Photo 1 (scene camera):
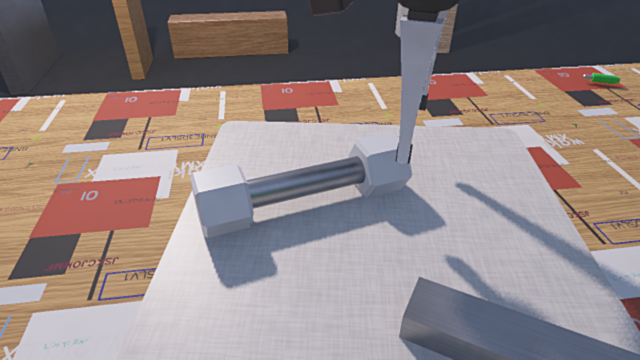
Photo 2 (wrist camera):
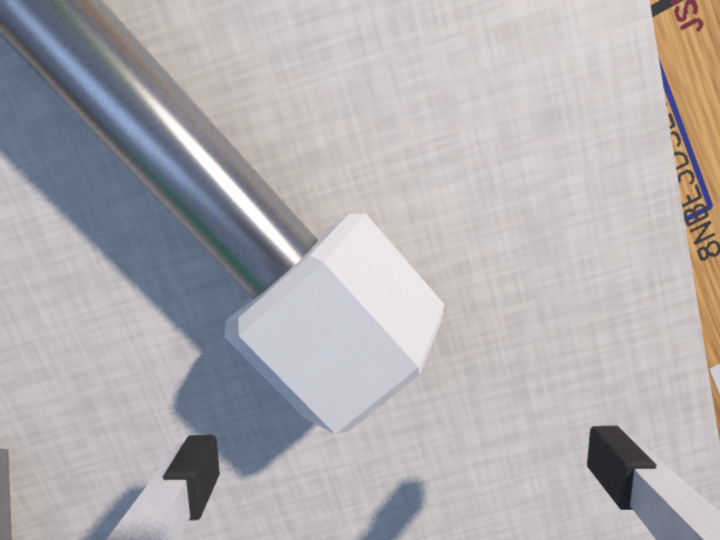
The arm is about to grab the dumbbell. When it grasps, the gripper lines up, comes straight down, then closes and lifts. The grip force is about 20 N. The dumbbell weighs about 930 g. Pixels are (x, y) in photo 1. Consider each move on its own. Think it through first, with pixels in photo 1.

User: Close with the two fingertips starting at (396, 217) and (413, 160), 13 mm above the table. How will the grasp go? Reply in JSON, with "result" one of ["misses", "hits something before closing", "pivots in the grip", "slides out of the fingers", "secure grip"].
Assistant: Way in: clear.
The fingers overlap it by 30 mm from their tips.
They meet a corner or a slope.
That's too steep for friction to hold.
Answer: {"result": "slides out of the fingers"}

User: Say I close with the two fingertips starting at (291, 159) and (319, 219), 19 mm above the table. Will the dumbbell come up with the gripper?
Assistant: Way in: clear.
The fingers overlap it by 16 mm from their tips.
Width at the pads: 24 mm
Once gripped, the pads press on it about 5° from head-on.
Weight: about 930 g
Center of mass: (305, 181), 2 mm horizontally from the middle of where it's gripped
The pads can hold that.
Answer: Yes.
